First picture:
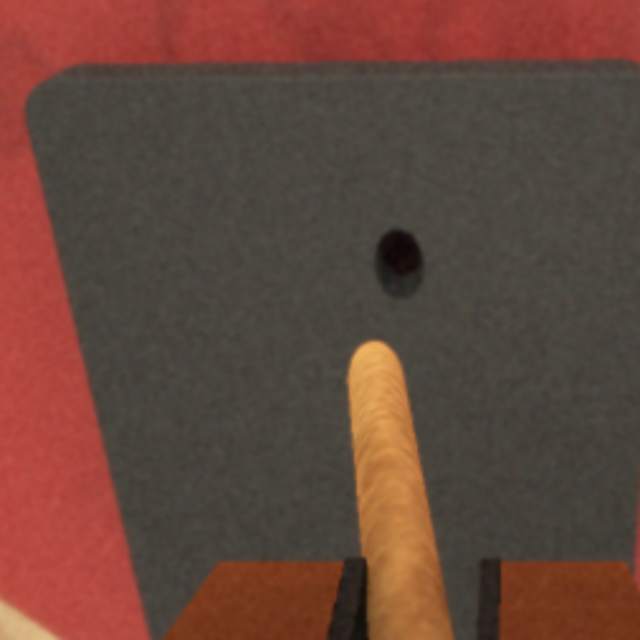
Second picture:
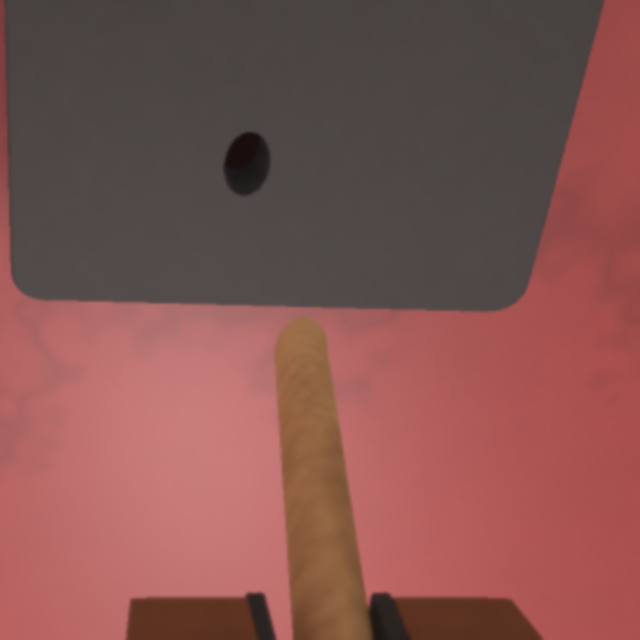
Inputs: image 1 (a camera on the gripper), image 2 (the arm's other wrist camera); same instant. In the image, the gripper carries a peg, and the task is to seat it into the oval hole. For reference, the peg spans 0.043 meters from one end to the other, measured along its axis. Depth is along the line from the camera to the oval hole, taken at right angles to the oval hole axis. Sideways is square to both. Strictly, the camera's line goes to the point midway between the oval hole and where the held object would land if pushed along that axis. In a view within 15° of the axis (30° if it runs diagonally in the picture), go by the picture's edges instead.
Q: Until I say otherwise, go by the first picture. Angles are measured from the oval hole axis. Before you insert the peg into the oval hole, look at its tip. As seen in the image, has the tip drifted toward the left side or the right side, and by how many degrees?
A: The left side, 7 degrees

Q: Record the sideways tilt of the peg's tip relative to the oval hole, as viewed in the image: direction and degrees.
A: Left, 7°

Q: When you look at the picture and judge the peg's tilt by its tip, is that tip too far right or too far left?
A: The tip is too far left.

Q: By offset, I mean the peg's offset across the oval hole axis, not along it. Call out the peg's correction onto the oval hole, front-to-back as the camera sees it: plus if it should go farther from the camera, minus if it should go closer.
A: +3.0 mm

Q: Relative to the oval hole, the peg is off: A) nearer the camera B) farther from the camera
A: A

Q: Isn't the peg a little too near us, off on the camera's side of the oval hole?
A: Yes

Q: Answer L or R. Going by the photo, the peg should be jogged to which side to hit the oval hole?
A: R

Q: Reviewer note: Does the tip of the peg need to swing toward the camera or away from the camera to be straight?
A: The tip needs to swing 3° toward the camera.

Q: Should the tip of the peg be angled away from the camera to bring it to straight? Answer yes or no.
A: no

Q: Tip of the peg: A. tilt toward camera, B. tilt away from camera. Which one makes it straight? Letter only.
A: A
